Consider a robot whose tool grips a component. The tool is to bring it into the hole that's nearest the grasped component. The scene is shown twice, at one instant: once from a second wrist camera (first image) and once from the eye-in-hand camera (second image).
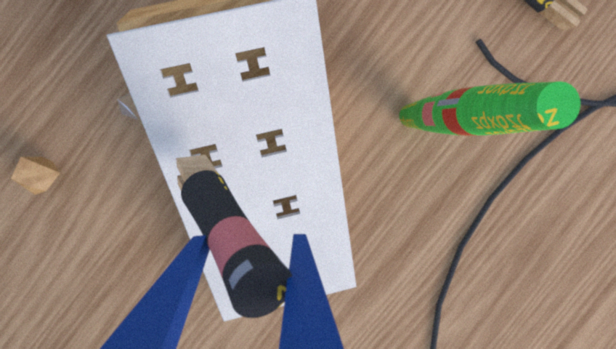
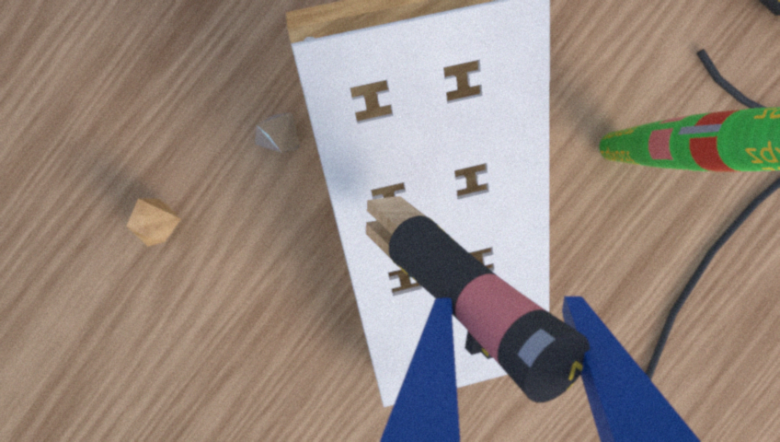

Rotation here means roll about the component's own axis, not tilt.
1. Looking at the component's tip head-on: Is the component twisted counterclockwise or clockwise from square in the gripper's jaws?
counterclockwise
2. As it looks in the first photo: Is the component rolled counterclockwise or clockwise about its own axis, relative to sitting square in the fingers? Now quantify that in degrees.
9° clockwise
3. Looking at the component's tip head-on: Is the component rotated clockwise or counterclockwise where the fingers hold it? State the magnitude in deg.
9° counterclockwise
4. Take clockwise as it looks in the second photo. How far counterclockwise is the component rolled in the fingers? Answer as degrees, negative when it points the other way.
-9
